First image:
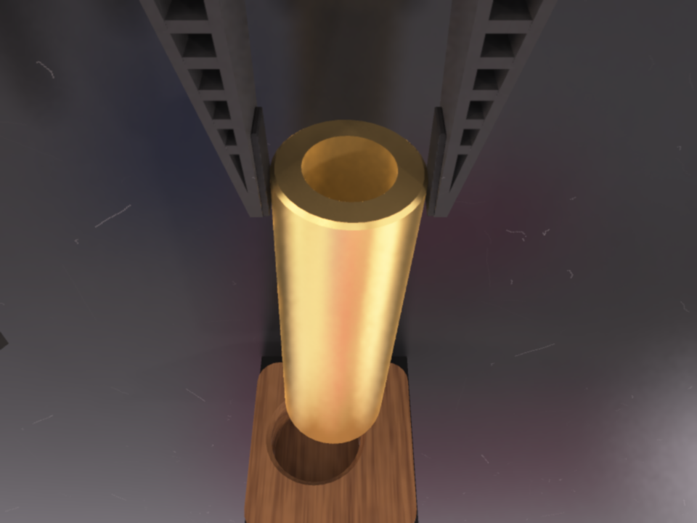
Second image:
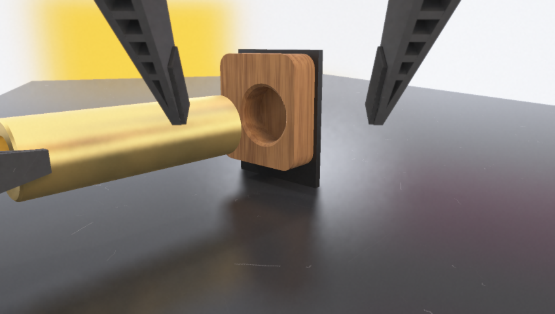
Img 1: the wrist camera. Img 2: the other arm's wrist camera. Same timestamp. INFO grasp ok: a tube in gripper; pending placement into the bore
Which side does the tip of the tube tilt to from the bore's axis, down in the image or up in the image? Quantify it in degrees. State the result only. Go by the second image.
Down, 1°
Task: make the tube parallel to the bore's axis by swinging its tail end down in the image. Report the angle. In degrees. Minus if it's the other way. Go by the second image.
1
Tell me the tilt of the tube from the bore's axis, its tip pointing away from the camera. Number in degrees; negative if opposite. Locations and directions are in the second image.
-3
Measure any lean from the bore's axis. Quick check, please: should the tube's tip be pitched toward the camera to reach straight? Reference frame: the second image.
No
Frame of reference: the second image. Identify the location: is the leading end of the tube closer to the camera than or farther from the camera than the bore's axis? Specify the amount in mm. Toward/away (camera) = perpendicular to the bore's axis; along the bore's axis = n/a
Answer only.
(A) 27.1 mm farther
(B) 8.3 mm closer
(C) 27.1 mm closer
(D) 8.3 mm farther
D
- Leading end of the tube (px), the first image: (333, 397)
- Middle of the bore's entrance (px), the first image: (315, 435)
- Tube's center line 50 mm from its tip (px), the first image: (338, 325)
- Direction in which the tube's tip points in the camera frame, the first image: [-0.05, 0.62, 0.78]
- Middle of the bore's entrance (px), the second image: (262, 115)
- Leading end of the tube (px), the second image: (221, 125)
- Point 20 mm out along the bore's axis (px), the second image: (239, 119)
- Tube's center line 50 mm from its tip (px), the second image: (147, 137)
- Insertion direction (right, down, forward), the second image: [0.66, -0.19, 0.73]
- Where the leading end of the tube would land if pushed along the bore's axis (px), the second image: (253, 119)
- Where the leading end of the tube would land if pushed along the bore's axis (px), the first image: (334, 427)
